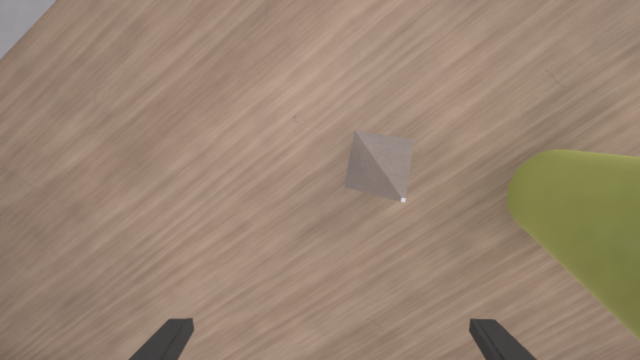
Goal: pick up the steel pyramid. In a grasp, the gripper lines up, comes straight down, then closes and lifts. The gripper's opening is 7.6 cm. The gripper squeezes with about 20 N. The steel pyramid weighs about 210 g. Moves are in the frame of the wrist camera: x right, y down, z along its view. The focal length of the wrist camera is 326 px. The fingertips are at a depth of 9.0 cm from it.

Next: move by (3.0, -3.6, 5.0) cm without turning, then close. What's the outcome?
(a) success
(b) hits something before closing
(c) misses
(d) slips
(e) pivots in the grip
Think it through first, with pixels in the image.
Open fingertips: (307, 188) and (484, 187)
Their height above the table: 5.1 cm
Way in: clear.
The fingers overlap it by 1.4 cm from their tips.
Width at the pads: 0.8 cm
Once gripped, the pads press on it about 15° from head-on.
Weight: about 210 g
Center of mass: (382, 170), 0.1 cm horizontally from the middle of where it's gripped
The pads can hold that.
Answer: a

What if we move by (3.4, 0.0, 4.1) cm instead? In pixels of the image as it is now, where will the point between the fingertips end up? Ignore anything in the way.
(410, 279)

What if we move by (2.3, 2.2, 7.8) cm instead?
(369, 298)

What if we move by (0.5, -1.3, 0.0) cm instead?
(346, 275)

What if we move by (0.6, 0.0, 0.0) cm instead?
(350, 325)

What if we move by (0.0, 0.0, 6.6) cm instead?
(325, 262)

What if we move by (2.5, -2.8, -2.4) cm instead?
(455, 238)

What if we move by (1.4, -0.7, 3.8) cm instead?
(362, 263)
